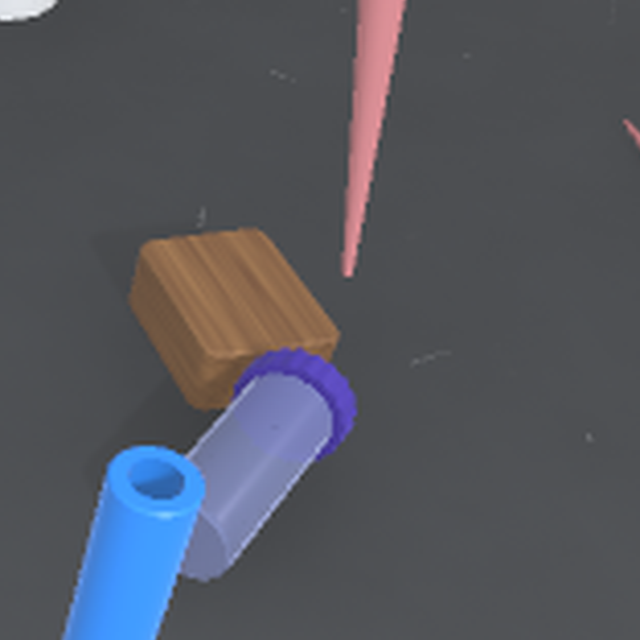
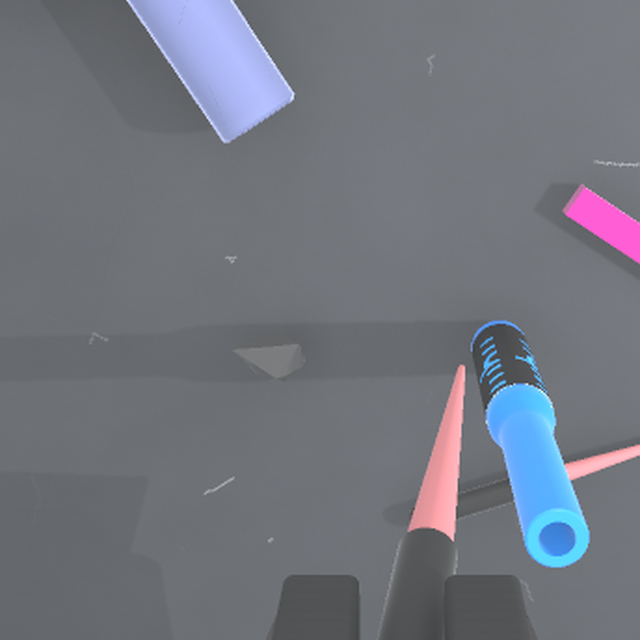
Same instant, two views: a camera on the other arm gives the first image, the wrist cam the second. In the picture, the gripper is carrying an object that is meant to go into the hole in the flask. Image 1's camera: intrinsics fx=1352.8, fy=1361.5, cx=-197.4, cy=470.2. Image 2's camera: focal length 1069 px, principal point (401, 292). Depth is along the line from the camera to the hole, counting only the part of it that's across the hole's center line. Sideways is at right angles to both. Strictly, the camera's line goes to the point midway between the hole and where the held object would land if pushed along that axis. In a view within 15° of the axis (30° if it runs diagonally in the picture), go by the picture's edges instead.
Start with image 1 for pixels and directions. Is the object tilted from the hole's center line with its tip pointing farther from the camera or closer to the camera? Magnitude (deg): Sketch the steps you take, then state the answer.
If it were straight, the object would be seen about 56° from end-on
It's seen about 56° from end-on
Its rear end leans 56 - 56 = 0°
Final answer: 0°
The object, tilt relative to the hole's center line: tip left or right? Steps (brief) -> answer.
Tip at (347, 273)
30 mm back along its center line: (373, 69)
If it were straight, that would be at (423, 76)
The difference has a component of 49.8 px left
At about 8.6 px/mm, that's 49.8 / 8.6 = 5.8 mm
Its rear end leans asin(5.8 / 30) = 11° that way, so its tip points right
Final answer: right
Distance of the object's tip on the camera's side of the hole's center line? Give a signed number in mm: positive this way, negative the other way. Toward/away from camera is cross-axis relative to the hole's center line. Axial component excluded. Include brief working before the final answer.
Image 1: tip at (347, 273), hole at (156, 478)
Image 2: tip at (461, 368), hole at (557, 539)
Let g be the gap along the axis, d the offset away from image 1's camera, and s the offset to the right in image 1
s ≈ 14.3 mm
In image 1 it looks 34.3 mm out along the axis: 0.72 g + 0.7 d - 0.04 s = 34.3
In image 2 it looks -32.3 mm out along the axis: 0.47 g - 0.77 d - 0.44 s = -32.3
Solving: g = 9.8 mm, d = 39.8 mm
Final answer: -39.8
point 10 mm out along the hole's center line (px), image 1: (173, 422)
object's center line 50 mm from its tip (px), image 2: (431, 533)
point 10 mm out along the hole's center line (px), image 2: (564, 564)
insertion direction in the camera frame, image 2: [0.00, -0.24, 0.97]
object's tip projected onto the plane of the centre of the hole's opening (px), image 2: (458, 351)
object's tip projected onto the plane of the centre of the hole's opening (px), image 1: (326, 327)
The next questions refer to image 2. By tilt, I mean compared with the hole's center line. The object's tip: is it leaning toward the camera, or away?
toward
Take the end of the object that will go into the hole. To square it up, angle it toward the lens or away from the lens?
Away from the lens
